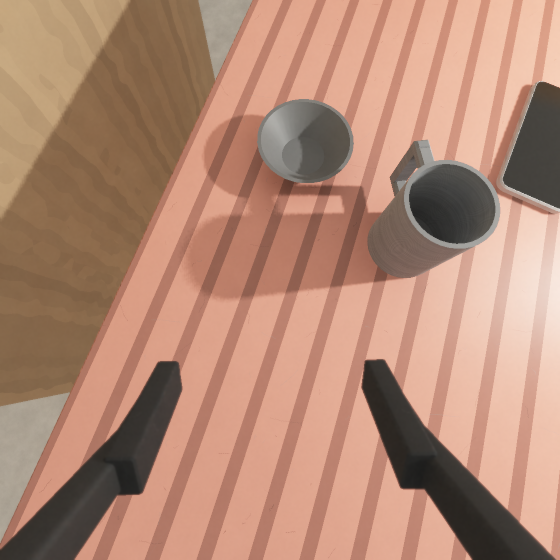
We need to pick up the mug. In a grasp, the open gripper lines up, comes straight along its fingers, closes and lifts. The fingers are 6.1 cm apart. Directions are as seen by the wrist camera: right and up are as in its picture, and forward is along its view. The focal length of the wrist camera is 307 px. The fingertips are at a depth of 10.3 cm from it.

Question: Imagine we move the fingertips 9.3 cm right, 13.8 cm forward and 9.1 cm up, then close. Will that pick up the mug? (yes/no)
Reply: yes

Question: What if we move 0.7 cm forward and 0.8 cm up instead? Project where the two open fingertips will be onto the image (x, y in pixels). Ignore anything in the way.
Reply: (187, 345) and (356, 344)

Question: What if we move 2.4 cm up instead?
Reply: (181, 303) and (362, 303)

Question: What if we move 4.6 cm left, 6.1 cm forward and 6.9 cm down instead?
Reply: (132, 469) and (247, 467)
